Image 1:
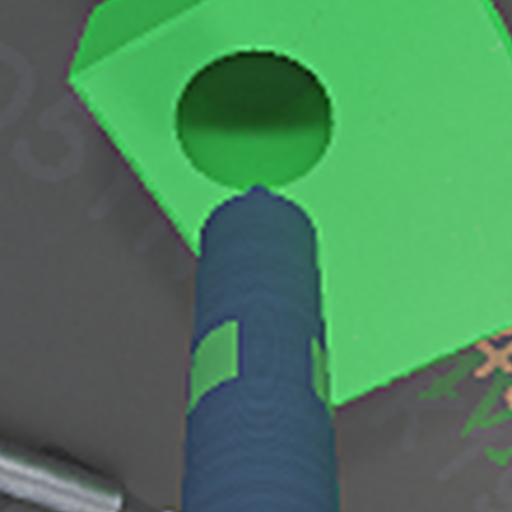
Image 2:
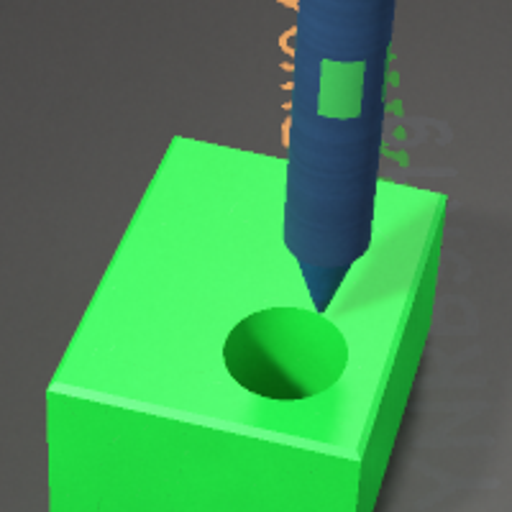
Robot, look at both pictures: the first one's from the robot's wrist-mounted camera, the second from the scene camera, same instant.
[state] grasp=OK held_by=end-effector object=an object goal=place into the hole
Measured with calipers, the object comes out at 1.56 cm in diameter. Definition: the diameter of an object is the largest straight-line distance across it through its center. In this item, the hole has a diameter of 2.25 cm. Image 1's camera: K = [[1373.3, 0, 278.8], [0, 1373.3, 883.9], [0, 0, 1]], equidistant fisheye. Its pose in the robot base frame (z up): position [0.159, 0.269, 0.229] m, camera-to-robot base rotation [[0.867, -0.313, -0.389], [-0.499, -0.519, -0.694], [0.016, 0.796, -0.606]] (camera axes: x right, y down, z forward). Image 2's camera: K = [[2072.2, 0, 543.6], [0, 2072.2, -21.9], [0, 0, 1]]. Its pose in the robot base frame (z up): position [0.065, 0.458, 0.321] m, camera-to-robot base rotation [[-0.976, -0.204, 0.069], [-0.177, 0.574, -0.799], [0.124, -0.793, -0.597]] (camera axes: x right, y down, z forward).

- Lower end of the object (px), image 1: (257, 187)
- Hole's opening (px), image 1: (254, 121)
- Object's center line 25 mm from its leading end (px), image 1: (258, 263)
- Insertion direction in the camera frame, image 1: [-0.02, -0.80, 0.61]
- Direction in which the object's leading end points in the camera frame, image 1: [-0.02, -0.80, 0.61]
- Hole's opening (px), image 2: (285, 352)
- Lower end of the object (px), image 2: (320, 310)
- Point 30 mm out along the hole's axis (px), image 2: (294, 233)
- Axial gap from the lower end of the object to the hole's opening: 4 mm
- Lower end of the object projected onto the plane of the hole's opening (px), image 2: (319, 326)
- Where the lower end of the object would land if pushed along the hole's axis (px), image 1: (257, 176)
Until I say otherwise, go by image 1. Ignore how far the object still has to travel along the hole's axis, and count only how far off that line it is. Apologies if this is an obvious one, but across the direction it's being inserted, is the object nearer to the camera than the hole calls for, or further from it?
further
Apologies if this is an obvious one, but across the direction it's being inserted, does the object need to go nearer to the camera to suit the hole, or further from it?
nearer
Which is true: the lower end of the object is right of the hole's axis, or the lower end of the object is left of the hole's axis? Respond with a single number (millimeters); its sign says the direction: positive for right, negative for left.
0
